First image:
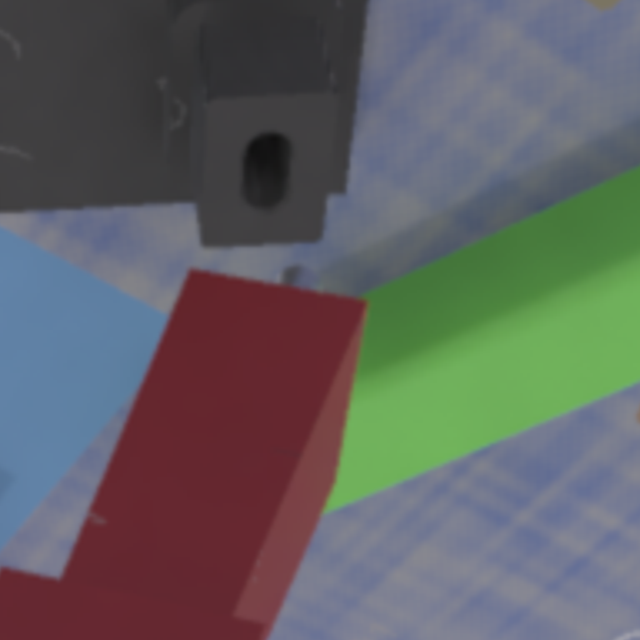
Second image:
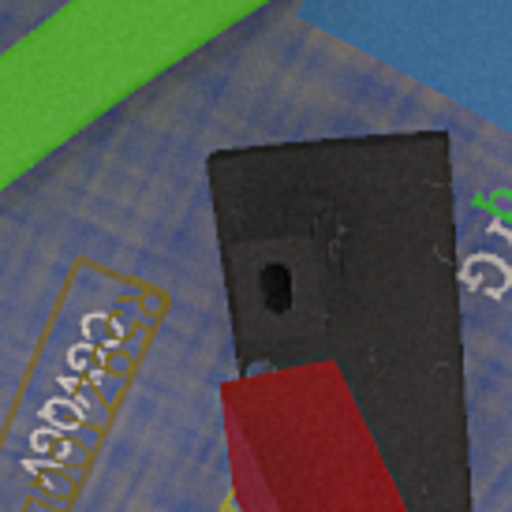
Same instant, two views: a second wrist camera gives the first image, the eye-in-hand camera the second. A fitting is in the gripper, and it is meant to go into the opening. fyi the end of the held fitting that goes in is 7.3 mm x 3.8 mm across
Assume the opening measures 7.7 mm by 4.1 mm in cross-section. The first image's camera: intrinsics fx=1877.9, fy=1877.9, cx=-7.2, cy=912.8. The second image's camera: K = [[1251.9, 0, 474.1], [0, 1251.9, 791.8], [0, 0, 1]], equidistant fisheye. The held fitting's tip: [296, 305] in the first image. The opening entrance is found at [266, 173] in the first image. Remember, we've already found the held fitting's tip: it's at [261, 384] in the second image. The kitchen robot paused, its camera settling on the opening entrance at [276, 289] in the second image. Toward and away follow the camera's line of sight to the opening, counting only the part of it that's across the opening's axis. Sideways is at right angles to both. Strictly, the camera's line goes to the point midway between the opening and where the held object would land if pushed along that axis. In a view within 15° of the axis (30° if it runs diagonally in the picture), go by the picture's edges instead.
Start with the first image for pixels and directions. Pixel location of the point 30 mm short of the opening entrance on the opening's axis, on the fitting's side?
[308, 395]
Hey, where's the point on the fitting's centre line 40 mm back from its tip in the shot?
[165, 611]
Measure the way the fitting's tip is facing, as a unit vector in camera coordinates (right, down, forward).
[0.32, -0.71, 0.63]
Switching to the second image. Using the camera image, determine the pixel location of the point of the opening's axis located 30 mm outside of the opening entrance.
[245, 378]
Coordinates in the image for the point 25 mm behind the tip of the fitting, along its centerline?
[313, 494]
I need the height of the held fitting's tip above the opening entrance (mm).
23.7 mm
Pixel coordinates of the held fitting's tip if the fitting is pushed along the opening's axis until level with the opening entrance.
[283, 314]
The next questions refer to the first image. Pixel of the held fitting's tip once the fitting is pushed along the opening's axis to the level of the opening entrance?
[264, 134]
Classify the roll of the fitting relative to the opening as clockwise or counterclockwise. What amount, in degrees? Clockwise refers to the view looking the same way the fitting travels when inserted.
clockwise, 3°
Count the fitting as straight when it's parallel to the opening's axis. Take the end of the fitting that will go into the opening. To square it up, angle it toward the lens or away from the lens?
Toward the lens
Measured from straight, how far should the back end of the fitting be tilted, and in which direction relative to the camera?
12°, away from the camera
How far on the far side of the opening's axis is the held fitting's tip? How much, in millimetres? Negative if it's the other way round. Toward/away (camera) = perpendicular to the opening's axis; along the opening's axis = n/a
-3.8
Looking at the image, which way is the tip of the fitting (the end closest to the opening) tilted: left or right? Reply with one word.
right
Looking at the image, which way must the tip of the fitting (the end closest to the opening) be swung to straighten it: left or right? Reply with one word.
left
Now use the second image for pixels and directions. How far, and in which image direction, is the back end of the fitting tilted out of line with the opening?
21° to the right
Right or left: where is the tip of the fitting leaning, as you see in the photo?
left
